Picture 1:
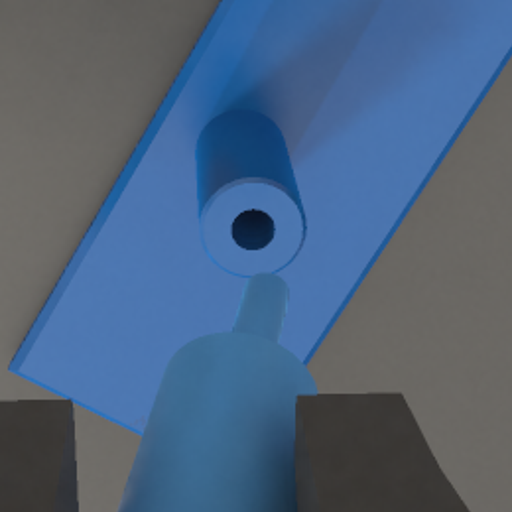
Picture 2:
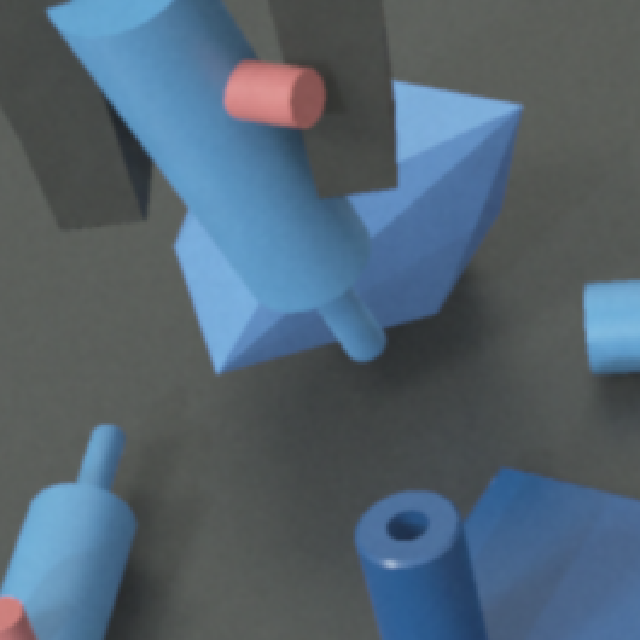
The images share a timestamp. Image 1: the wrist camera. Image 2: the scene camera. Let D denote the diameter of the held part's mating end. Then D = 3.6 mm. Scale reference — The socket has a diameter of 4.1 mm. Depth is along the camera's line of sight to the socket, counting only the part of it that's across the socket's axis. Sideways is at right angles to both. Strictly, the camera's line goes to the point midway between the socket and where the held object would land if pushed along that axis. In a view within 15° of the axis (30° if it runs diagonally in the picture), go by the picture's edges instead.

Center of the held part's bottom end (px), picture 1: [267, 290]
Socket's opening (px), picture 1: [253, 229]
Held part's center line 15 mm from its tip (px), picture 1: [235, 414]
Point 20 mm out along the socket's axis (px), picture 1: [267, 319]
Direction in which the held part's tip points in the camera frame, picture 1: [0.18, -0.52, 0.84]
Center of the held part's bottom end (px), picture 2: [367, 345]
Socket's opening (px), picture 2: [408, 525]
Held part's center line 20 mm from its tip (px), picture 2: [274, 209]
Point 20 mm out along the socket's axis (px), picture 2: [370, 370]
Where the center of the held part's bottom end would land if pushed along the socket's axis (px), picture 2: [406, 505]
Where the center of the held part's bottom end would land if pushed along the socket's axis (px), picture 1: [252, 202]

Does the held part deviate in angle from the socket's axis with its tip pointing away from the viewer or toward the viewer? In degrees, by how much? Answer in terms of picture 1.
9.4° toward

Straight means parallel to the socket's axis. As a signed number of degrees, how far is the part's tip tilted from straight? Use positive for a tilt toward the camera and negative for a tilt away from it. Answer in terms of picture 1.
+9.4°

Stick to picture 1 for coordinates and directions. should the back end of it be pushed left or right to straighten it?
right

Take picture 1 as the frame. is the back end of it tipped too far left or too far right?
left

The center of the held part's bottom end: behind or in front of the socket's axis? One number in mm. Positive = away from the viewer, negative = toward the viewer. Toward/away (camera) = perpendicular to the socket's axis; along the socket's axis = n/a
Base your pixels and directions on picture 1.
-2.7

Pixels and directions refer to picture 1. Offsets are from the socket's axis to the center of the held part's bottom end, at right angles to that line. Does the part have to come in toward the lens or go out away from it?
out

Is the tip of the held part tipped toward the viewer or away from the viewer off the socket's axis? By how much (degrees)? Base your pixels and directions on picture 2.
9.6° away

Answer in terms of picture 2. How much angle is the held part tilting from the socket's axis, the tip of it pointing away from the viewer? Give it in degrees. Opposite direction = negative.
+9.6

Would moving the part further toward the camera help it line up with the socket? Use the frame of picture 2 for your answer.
Yes
